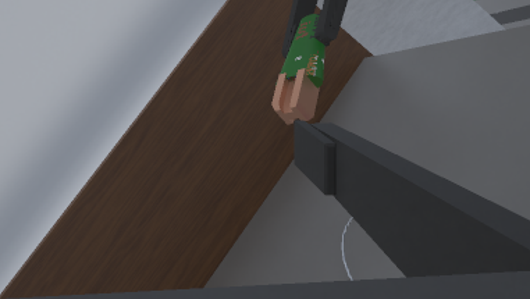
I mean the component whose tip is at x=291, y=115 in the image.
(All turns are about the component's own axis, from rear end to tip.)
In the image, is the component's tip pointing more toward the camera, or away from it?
toward
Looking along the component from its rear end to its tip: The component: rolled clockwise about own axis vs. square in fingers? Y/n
no
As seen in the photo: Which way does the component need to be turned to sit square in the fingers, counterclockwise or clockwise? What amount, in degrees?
counterclockwise, 15.7°
